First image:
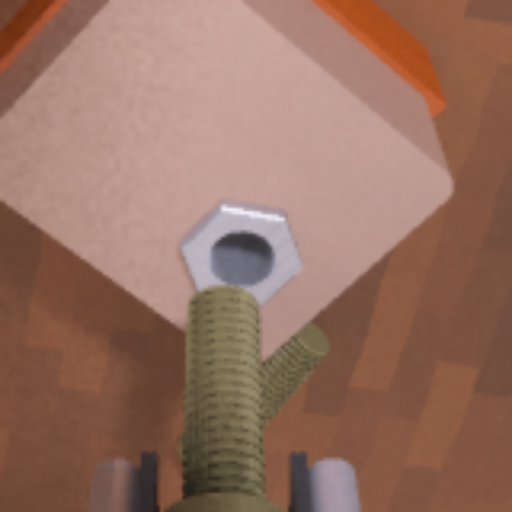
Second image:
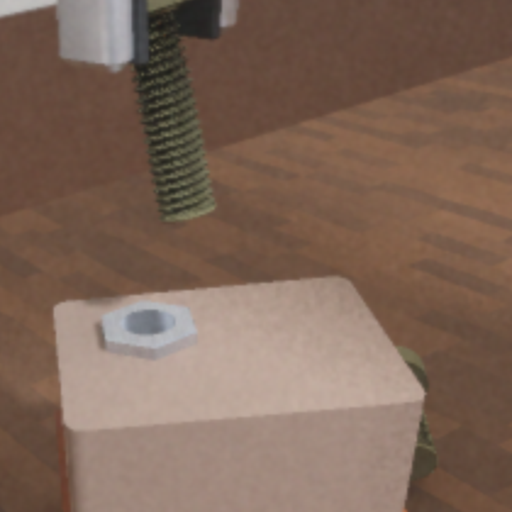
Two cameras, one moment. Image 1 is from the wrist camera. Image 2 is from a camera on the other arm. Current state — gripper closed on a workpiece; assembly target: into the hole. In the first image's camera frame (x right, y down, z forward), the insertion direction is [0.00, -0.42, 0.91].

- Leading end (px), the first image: (223, 306)
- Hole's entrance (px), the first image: (241, 259)
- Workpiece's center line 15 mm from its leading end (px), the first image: (223, 402)
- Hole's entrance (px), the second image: (148, 322)
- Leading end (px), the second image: (187, 214)
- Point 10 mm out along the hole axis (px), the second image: (147, 271)
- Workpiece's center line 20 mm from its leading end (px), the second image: (163, 90)
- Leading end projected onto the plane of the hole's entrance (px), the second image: (186, 326)
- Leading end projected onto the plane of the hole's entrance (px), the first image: (223, 222)
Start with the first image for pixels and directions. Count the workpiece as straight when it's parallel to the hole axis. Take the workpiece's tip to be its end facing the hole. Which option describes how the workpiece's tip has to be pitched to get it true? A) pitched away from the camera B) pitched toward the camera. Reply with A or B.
A
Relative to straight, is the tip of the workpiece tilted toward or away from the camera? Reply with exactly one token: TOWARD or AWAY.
TOWARD
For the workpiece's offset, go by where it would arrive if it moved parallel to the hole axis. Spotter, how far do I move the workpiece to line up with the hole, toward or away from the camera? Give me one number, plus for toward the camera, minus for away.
-7 mm
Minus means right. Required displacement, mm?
-3 mm
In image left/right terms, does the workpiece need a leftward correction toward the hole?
No
